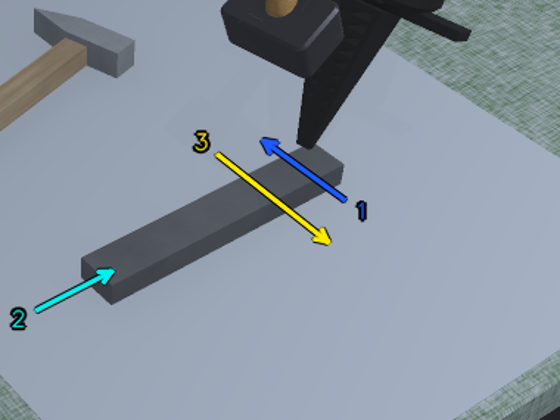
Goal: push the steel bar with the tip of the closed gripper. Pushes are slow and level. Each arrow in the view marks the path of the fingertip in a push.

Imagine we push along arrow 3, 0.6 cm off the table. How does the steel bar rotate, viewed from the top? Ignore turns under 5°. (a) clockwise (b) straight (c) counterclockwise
a
